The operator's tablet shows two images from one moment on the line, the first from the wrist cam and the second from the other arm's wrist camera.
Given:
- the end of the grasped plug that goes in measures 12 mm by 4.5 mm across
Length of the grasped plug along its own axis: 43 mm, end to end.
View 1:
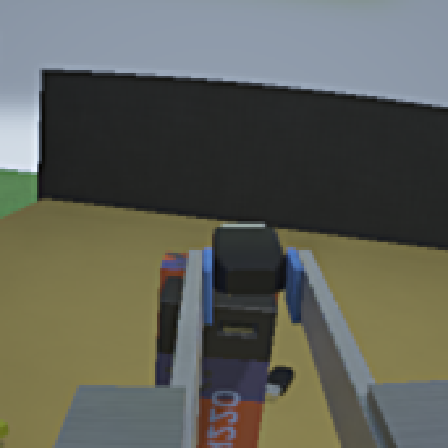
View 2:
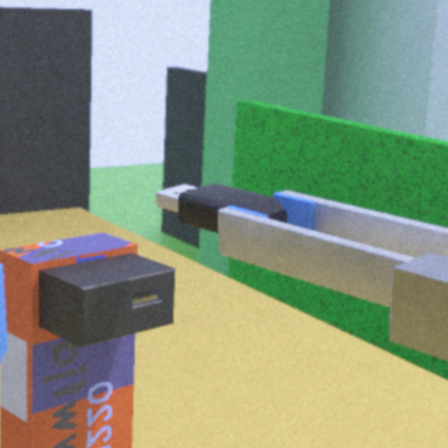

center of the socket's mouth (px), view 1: (238, 329)
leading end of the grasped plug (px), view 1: (242, 230)
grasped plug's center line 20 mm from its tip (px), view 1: (246, 251)
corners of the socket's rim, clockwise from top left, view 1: (219, 320), (258, 323), (256, 337), (218, 334)
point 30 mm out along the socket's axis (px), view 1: (239, 374)
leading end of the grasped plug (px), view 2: (170, 195)
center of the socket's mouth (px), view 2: (147, 297)
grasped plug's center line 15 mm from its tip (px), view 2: (204, 204)
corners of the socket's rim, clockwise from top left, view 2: (132, 293), (162, 286), (162, 301), (132, 308)
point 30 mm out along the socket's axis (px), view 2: (210, 323)
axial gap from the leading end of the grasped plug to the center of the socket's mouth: 12.3 mm
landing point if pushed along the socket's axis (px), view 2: (144, 188)
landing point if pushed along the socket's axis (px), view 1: (241, 220)

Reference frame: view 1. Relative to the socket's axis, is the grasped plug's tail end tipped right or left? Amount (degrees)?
1° right

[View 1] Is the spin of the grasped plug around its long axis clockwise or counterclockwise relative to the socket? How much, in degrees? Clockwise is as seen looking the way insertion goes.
5° counterclockwise

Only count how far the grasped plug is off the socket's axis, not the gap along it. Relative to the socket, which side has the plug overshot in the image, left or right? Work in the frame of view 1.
Right

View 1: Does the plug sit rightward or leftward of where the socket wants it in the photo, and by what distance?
Rightward, 2.8 mm

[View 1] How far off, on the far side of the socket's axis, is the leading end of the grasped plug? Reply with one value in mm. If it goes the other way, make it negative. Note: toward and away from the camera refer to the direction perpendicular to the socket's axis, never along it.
-36.3

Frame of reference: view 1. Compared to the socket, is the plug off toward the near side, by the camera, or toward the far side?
Toward the near side, 36.3 mm.

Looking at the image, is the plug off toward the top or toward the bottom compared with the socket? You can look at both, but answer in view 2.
It's off toward the top of the image.

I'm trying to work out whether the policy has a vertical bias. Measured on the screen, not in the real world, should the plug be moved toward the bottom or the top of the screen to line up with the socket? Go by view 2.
Bottom
